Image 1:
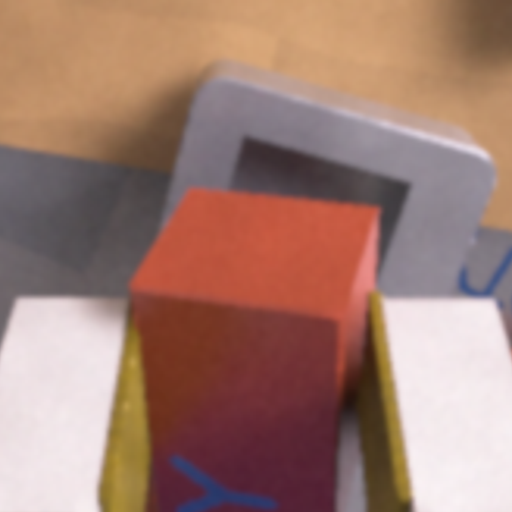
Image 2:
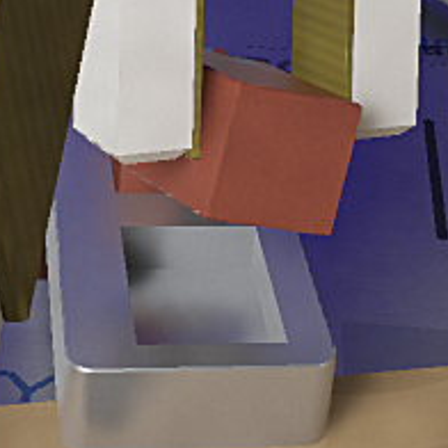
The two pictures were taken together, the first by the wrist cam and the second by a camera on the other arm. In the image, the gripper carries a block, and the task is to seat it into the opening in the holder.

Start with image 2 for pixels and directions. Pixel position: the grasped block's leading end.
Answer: (220, 199)
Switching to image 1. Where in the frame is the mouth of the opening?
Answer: (289, 281)
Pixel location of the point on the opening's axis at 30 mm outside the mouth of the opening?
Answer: (303, 375)
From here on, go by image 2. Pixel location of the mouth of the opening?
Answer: (200, 281)
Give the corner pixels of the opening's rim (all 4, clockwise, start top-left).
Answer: (120, 226), (255, 226), (287, 342), (136, 344)
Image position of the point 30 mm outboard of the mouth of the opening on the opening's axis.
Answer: (217, 118)
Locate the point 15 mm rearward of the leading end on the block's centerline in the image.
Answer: (243, 110)
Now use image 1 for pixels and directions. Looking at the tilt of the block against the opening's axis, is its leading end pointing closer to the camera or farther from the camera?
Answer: closer
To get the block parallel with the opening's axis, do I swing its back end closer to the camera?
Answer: yes
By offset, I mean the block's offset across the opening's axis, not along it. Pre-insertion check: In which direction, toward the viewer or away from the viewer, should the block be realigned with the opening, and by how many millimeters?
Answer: Away from the viewer, 1.5 mm
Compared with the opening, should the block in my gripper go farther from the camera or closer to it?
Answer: It should go farther from the camera.
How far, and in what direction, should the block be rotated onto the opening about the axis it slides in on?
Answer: 16 degrees clockwise
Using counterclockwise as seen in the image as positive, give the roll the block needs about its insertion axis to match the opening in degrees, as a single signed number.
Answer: -16
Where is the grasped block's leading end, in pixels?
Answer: (284, 317)
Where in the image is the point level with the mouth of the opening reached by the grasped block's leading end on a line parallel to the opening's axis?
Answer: (278, 273)
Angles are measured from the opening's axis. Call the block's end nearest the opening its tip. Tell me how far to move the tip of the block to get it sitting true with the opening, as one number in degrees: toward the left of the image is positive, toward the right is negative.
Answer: 18°
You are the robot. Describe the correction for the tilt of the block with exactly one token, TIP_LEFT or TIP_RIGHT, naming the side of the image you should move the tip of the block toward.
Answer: TIP_LEFT
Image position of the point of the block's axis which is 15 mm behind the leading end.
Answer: (254, 392)
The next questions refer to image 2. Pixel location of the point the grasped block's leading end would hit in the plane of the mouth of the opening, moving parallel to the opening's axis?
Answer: (211, 284)
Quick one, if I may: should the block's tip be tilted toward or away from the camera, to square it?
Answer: Away
